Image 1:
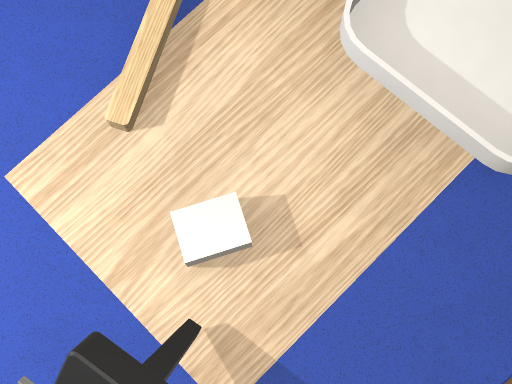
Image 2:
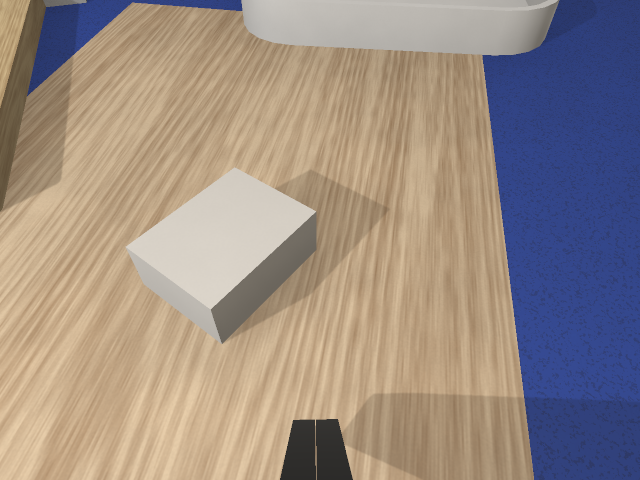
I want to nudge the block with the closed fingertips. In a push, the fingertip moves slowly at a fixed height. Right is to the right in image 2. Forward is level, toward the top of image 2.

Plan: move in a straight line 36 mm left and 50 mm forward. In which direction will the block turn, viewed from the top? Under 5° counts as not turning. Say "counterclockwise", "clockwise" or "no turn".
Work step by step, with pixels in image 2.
The push goes from [315, 435] to [210, 284].
In image 2, it goes mostly up.
The center of mass is at [228, 248].
The push's line passes left of the center of mass.
Pushing up, left of the center of mass, turns it clockwise.
Answer: clockwise

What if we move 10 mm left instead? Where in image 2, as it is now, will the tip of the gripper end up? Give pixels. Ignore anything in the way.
[278, 435]

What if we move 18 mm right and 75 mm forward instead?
[365, 230]

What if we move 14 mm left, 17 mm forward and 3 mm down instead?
[270, 379]

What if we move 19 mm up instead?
[315, 408]
